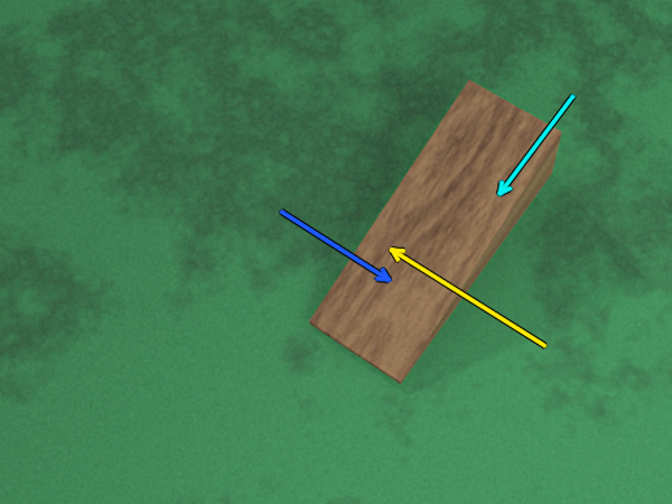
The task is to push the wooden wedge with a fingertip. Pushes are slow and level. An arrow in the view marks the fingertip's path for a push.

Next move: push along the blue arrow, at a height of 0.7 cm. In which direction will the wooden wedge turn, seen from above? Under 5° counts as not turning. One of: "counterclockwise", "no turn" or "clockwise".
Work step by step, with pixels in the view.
The push goes from (281, 211) to (388, 279).
In the view, it goes mostly right.
The center of mass is at (457, 205). Projected to the push's height, it's at (456, 210).
The push's line passes below the center of mass.
Pushing right, below the center of mass, turns it counterclockwise.
Answer: counterclockwise
